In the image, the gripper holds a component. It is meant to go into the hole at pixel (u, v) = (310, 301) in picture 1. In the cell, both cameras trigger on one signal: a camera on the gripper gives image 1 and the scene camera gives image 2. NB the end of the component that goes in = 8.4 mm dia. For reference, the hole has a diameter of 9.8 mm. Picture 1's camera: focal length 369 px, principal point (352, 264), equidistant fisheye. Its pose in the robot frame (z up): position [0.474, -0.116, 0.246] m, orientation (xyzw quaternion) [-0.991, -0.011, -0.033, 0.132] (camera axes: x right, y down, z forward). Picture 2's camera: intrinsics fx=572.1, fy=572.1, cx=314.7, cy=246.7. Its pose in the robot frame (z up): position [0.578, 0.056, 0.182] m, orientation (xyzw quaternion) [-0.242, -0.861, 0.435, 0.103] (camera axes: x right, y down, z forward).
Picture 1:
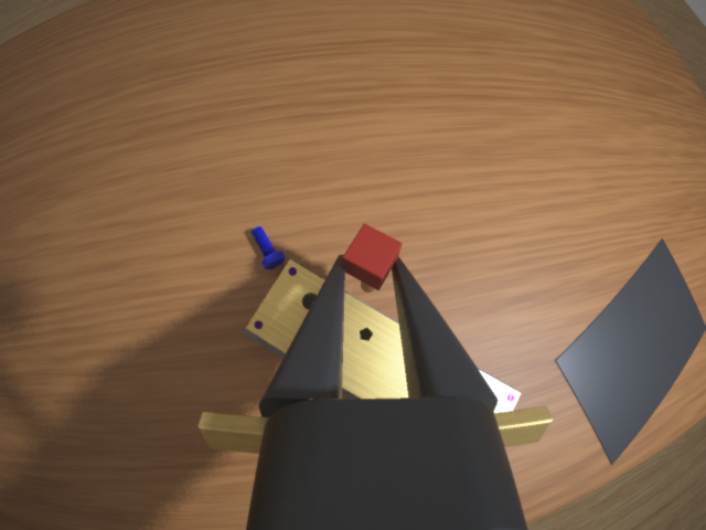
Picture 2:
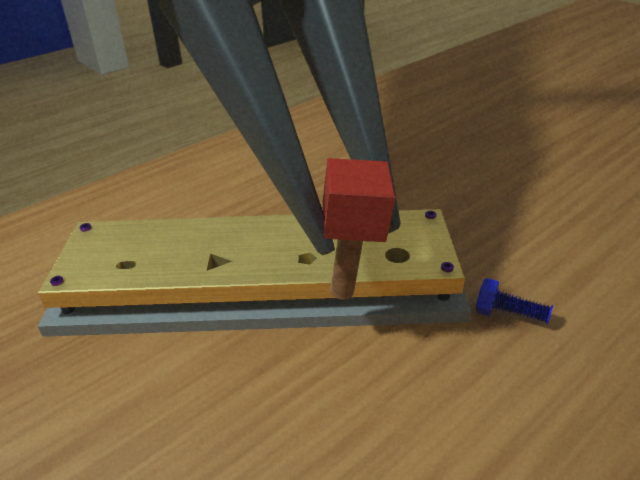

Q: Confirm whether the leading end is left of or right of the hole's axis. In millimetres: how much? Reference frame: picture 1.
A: 32 mm right
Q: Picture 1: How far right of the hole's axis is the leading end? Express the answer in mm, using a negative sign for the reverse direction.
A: 32
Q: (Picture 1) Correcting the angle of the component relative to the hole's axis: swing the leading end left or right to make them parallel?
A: Left
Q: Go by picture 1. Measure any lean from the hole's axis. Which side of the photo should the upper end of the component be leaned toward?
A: The right.
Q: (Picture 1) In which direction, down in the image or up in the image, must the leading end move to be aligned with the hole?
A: Down
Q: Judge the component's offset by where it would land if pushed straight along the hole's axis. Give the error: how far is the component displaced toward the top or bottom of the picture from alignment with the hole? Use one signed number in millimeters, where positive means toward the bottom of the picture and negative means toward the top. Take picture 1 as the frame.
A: -9 mm
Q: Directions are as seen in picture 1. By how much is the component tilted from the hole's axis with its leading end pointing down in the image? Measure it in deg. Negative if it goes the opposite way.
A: 6
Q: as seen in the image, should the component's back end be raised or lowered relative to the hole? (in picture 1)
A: it should be lowered.
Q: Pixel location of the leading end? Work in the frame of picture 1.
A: (368, 285)
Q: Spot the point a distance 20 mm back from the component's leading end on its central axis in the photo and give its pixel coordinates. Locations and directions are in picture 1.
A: (369, 272)
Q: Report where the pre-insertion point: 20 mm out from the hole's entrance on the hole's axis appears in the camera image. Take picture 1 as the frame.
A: (308, 294)
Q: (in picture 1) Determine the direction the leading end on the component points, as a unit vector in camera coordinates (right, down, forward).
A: [0.00, 0.37, 0.93]
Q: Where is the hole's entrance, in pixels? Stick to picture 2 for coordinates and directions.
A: (397, 255)
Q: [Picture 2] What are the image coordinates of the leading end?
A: (342, 291)
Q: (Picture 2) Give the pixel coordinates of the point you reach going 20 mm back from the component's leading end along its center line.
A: (348, 248)
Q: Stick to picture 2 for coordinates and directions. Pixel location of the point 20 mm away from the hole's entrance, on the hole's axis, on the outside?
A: (400, 212)
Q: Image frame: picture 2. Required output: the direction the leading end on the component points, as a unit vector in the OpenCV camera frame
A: [-0.08, 0.76, 0.64]
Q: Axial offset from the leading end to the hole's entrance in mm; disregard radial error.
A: 3 mm
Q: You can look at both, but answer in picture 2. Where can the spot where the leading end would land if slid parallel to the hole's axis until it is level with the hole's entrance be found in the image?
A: (342, 298)
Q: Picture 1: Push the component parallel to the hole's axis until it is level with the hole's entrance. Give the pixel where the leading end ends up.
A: (367, 286)
